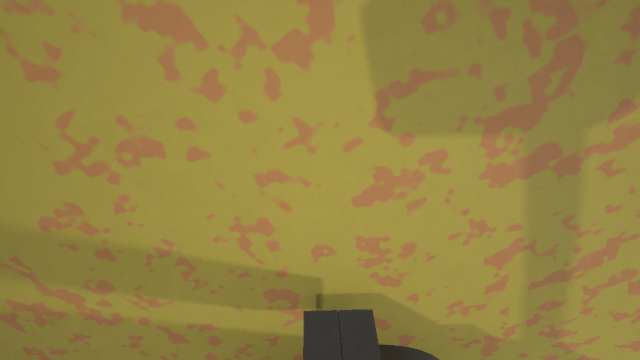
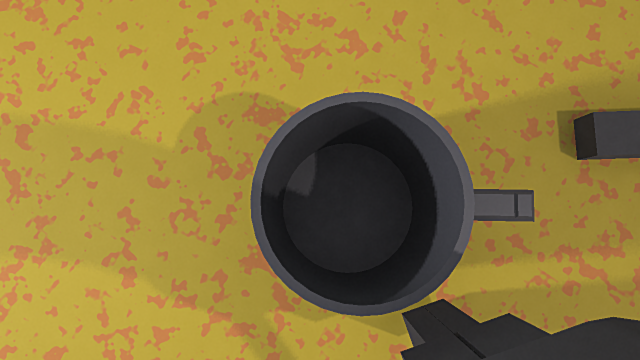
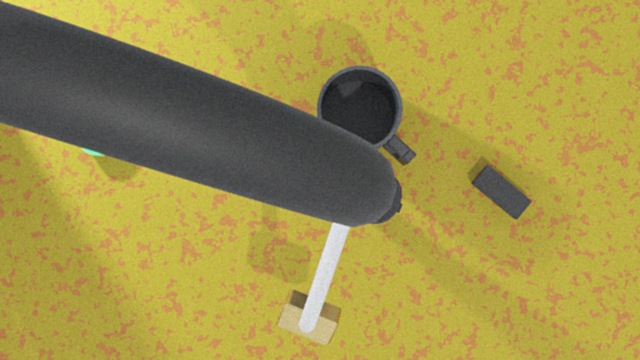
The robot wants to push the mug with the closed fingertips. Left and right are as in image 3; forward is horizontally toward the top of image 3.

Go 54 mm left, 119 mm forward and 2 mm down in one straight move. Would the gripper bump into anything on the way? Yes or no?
Yes
